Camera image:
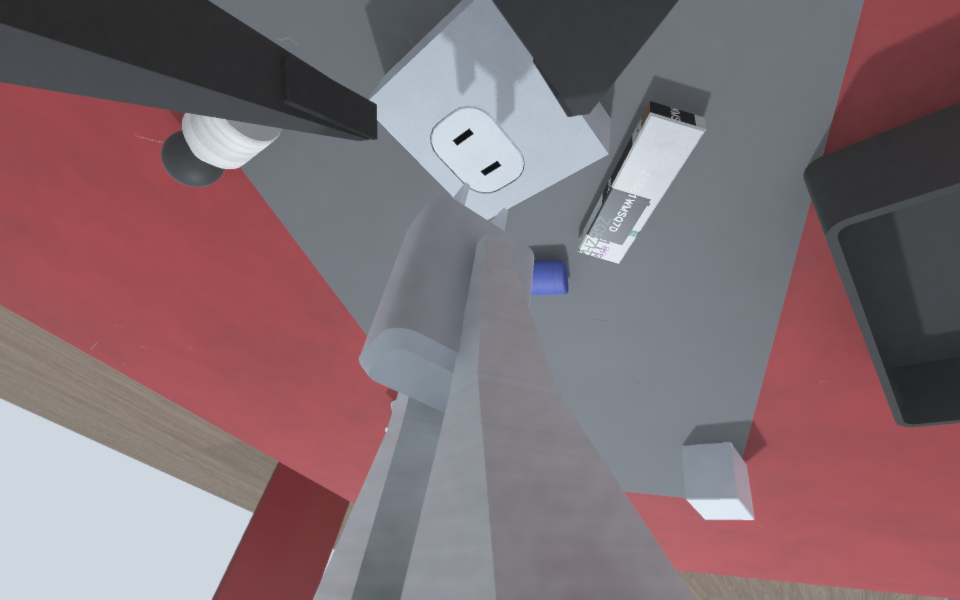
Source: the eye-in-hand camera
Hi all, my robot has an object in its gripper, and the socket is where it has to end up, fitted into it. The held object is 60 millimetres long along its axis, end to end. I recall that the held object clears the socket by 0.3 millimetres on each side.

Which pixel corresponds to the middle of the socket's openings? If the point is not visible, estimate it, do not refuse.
x=477, y=153
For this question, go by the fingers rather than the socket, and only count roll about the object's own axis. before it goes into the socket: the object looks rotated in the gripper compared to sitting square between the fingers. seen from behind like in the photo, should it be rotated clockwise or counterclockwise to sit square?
counterclockwise
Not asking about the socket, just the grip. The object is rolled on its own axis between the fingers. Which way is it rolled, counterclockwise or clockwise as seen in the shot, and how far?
Clockwise, 2°
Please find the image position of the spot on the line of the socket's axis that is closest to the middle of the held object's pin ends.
x=462, y=192
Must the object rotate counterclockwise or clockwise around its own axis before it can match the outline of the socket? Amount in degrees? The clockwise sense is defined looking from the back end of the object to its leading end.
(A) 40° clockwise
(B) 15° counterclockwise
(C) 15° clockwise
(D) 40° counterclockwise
C
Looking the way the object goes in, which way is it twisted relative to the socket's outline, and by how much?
Counterclockwise, 15°
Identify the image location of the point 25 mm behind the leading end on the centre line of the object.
x=466, y=264
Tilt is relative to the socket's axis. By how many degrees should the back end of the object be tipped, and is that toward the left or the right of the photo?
3°, toward the left.
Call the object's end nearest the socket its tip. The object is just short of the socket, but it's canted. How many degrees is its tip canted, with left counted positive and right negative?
+3°
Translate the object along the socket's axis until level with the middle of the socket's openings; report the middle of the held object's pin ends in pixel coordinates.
x=493, y=163
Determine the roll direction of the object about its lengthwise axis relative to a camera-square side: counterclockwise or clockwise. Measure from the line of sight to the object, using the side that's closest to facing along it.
clockwise
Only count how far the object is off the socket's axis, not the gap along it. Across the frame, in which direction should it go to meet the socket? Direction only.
left
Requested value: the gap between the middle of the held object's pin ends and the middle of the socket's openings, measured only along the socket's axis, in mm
18.8
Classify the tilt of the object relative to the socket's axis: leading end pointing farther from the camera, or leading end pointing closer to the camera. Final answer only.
farther
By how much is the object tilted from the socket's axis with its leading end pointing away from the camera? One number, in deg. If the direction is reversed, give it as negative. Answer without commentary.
4
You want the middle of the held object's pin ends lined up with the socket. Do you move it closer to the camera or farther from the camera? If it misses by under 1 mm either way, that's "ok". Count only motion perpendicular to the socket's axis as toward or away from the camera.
closer
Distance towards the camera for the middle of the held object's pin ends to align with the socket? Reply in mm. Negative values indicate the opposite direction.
1.4
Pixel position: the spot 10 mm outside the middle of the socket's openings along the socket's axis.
x=470, y=173
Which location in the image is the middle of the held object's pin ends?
x=480, y=202
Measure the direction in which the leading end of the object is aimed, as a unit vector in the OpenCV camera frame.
[0.14, -0.73, 0.67]
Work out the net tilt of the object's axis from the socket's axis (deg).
5
